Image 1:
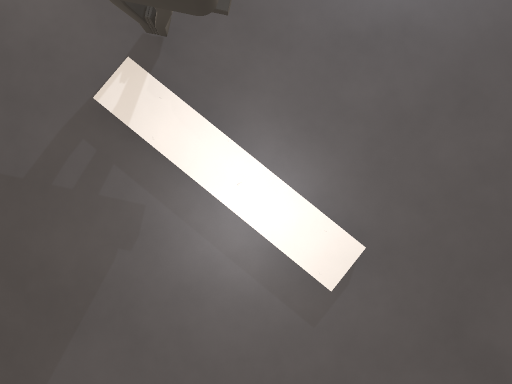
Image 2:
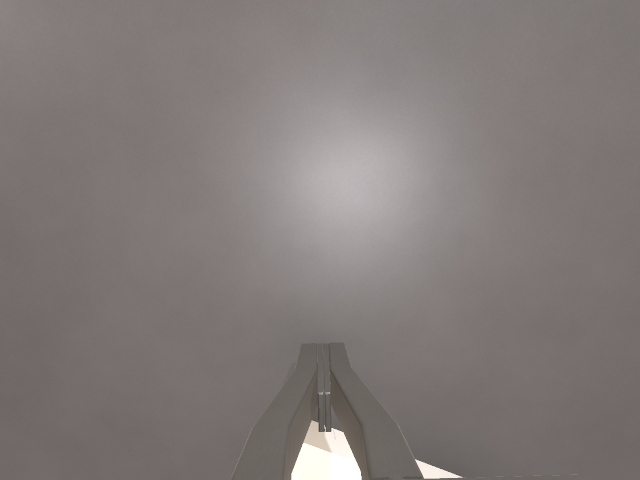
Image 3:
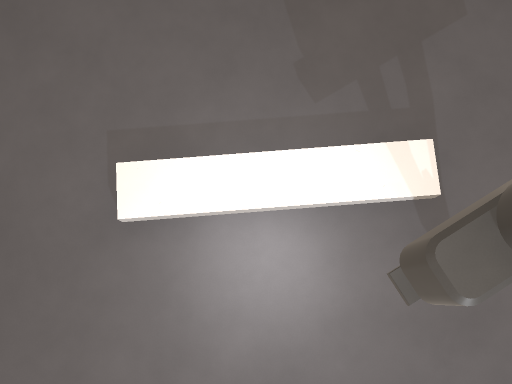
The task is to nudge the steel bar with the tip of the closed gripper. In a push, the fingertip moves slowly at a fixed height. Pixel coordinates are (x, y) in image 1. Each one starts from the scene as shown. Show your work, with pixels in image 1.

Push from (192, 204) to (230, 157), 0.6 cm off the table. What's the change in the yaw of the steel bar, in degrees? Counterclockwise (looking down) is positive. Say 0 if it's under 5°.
Center of mass: (228, 172)
Looking along the push, its line passes 0.7 cm left of the center of mass.
Pushing on the left turns it clockwise.
Answer: -7

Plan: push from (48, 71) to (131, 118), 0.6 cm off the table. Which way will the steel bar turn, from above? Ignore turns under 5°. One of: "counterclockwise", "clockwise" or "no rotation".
Center of mass: (228, 172)
The line of the push goes through the center of mass.
That leaves almost no lever to turn it.
Answer: no rotation

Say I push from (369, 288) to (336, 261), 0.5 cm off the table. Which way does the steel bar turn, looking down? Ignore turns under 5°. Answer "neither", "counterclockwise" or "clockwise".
Center of mass: (228, 172)
Looking along the push, its line passes 0.1 cm left of the center of mass.
That leaves almost no lever to turn it.
Answer: neither
